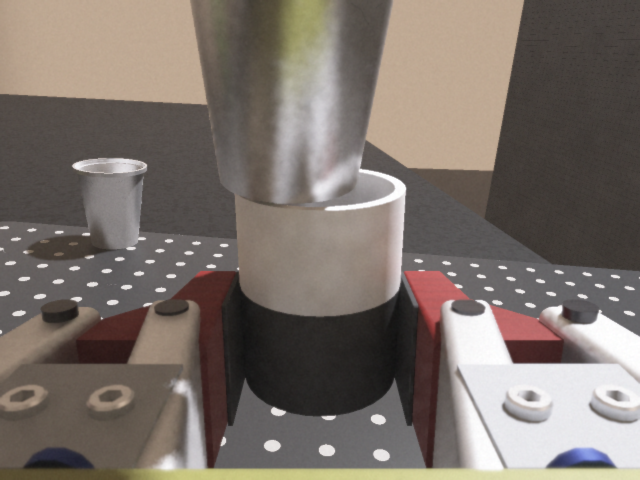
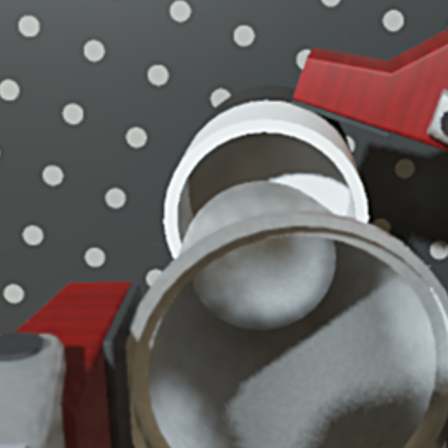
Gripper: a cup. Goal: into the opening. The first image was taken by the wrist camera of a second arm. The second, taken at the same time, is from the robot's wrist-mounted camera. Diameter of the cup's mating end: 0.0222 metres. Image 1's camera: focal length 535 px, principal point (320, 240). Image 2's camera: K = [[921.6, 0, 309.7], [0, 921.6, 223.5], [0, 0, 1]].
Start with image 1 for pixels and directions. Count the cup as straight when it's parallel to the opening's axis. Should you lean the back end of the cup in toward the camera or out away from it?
away

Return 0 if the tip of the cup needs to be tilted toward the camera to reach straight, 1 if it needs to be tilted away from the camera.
0

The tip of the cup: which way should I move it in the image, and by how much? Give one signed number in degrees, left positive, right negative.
-2.3°

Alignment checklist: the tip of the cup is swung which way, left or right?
left

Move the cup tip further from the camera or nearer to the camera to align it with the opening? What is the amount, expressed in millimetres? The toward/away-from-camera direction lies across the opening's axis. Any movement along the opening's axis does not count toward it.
Further, 1.0 mm

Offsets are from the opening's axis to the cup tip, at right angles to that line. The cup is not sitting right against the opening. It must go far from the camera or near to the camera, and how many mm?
Far from the camera, by 1.0 mm.
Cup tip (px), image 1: (288, 177)
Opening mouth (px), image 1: (319, 185)
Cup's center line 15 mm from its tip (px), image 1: (290, 83)
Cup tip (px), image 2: (262, 259)
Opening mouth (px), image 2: (266, 220)
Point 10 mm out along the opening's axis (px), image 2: (264, 241)
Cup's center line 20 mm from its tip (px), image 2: (277, 310)
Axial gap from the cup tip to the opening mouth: 1.6 mm
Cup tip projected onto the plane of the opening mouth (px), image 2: (262, 255)
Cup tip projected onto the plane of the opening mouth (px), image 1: (289, 187)
